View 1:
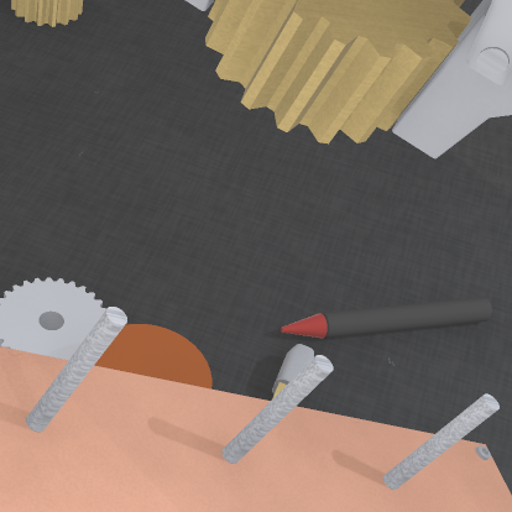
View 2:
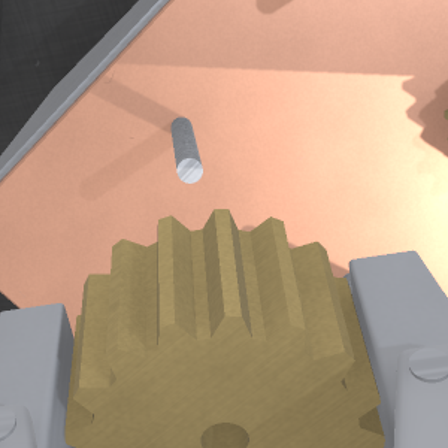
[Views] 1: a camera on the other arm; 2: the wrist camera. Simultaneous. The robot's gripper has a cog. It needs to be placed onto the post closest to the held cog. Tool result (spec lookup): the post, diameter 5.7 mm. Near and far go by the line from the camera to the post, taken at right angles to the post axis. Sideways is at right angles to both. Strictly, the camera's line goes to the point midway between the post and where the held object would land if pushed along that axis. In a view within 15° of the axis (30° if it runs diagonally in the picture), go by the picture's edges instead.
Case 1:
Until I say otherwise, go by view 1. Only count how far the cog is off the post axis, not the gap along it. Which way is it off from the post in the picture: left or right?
Left
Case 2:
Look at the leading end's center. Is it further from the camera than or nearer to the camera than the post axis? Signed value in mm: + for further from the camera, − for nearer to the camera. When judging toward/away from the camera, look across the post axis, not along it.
-2
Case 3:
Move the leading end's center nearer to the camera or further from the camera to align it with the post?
Further
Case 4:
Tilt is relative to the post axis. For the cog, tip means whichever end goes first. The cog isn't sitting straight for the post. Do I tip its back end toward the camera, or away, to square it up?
Away
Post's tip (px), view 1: (116, 315)
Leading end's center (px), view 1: (306, 59)
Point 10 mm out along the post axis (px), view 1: (138, 287)
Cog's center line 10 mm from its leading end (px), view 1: (332, 18)
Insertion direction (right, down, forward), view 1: [-0.45, 0.62, 0.64]
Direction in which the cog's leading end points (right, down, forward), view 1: [-0.24, 0.48, 0.84]
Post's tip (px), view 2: (190, 170)
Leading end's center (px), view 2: (215, 322)
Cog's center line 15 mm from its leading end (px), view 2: (221, 405)
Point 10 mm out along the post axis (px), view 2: (192, 183)
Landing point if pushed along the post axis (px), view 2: (189, 181)
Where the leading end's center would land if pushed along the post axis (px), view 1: (111, 318)
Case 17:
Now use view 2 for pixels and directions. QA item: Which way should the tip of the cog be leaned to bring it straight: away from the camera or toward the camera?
The tip should be leaned 18° away from the camera.
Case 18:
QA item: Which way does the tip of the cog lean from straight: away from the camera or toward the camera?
The tip leans 18° toward the camera.
